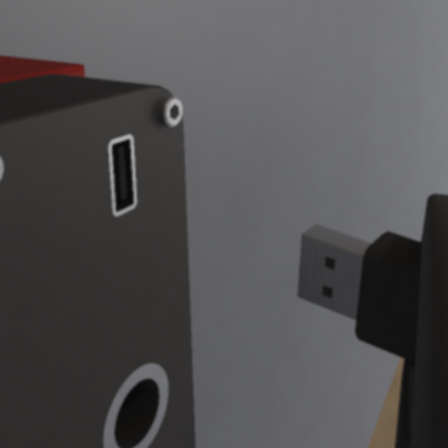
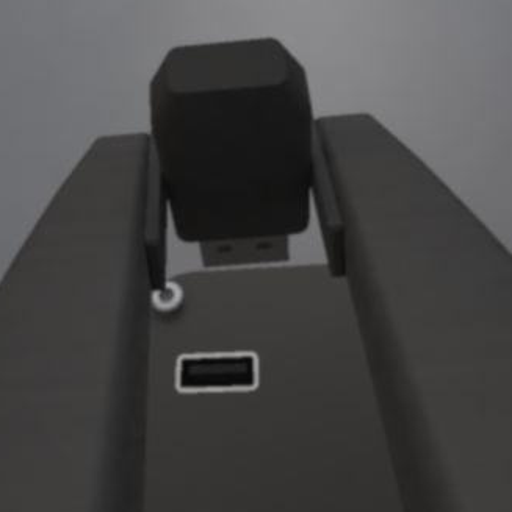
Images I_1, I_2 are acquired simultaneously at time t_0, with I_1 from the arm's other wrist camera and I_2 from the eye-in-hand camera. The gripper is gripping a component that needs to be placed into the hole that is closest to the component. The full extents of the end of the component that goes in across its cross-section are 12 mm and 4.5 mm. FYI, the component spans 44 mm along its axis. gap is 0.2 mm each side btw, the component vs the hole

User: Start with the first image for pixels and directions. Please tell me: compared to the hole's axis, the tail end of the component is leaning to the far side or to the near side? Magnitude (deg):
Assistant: 3° to the near side
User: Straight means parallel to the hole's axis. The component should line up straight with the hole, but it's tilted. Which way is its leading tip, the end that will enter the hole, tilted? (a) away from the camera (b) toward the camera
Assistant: a
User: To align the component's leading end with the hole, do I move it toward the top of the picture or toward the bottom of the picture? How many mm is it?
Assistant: 8 mm up
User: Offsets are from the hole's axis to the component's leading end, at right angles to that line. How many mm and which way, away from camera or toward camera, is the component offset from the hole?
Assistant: 6 mm away from the camera.
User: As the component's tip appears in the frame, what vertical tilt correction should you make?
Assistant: Tip tilted down
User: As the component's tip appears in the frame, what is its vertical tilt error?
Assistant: Tip tilted up
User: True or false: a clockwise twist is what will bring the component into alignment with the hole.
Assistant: True
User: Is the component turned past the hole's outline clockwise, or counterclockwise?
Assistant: counterclockwise
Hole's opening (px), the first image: (123, 175)
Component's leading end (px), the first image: (305, 260)
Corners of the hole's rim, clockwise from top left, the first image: (111, 144), (130, 137), (134, 204), (115, 213)
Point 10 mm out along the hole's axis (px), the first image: (171, 183)
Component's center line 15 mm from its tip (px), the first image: (387, 290)
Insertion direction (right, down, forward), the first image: [-0.94, -0.12, 0.32]
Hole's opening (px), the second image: (216, 372)
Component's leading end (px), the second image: (244, 249)
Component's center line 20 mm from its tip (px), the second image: (237, 179)
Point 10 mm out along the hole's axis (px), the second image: (206, 344)
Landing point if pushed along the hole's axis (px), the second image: (276, 361)
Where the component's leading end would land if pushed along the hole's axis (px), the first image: (131, 225)
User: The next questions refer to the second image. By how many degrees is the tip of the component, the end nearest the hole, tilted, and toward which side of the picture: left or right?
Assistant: 4° to the left
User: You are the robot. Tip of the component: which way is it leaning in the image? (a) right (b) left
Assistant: b
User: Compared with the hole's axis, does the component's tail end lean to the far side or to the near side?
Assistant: Near side
